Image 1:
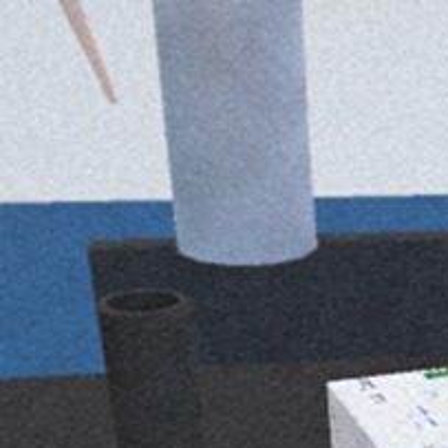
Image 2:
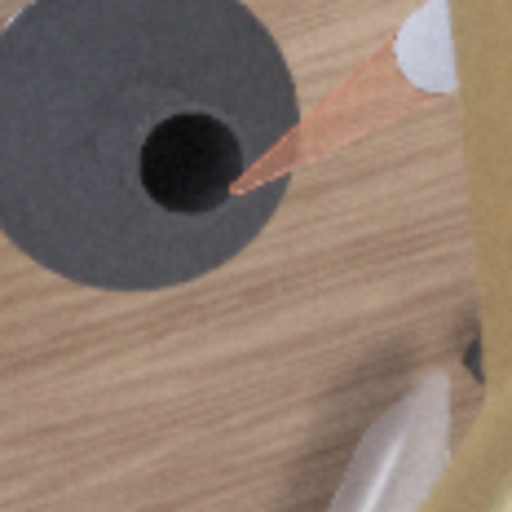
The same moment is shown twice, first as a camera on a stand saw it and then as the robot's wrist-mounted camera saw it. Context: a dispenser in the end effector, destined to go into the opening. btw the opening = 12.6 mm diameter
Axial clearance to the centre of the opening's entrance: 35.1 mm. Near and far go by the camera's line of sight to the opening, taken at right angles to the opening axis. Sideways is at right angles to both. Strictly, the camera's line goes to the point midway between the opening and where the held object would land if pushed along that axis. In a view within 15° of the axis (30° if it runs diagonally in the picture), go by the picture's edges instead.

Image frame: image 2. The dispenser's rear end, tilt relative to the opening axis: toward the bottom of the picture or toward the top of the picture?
up
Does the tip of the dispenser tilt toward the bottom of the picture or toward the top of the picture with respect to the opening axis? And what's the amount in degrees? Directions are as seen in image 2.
16° down
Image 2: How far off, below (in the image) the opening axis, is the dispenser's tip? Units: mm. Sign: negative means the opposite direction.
0
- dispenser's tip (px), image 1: [114, 102]
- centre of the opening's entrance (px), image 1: [142, 301]
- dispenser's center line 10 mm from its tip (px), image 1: [88, 45]
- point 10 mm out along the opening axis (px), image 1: [134, 247]
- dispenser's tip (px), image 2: [236, 189]
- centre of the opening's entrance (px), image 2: [190, 163]
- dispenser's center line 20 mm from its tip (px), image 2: [303, 143]
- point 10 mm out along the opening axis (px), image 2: [201, 170]
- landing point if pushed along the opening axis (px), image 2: [191, 162]
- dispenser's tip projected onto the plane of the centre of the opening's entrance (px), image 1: [141, 301]
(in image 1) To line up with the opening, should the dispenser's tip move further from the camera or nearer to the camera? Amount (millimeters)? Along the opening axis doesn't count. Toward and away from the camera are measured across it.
0 mm
